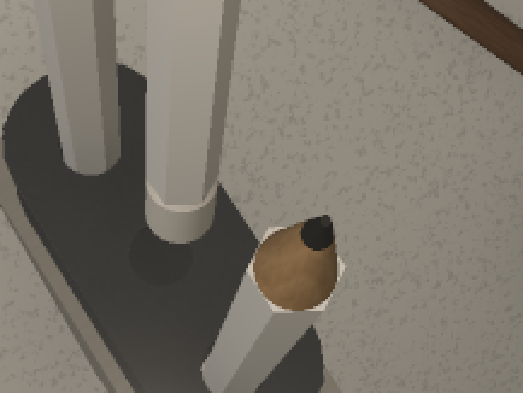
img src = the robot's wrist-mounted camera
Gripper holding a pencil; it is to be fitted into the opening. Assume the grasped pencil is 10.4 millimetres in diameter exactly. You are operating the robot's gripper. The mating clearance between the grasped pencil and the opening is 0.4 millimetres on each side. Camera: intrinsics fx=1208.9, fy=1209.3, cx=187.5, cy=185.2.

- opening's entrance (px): (161, 254)
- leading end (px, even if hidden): (179, 214)
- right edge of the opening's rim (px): (193, 254)
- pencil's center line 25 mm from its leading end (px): (184, 133)
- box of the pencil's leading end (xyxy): [151, 190, 206, 239]
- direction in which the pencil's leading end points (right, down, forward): [-0.04, 0.45, 0.89]
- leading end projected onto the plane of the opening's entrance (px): (173, 254)

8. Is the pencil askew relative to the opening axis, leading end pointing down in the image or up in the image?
down

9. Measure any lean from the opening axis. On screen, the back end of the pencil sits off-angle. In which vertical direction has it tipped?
Up

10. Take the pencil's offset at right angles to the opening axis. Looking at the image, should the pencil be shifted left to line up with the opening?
Yes

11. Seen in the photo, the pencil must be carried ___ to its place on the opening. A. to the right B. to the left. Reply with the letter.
B
